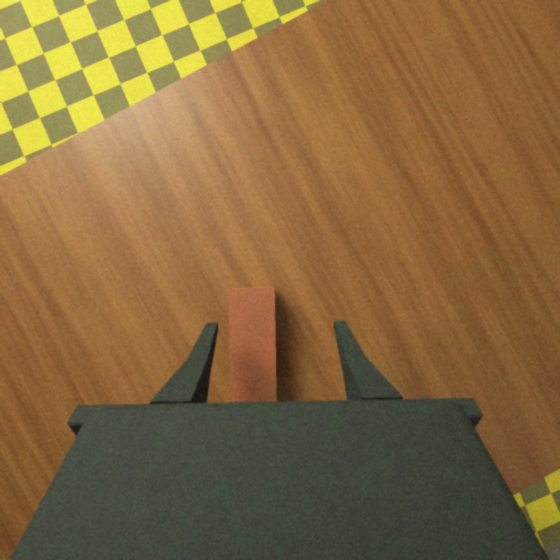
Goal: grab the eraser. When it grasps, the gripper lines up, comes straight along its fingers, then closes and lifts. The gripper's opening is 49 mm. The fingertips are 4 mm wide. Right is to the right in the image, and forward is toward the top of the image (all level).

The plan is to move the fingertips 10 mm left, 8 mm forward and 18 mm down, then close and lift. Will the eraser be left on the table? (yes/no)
no

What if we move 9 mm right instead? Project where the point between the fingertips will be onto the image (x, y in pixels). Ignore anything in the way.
(296, 324)

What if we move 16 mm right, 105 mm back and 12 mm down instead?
(311, 549)

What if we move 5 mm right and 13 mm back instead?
(287, 356)

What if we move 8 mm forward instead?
(276, 305)
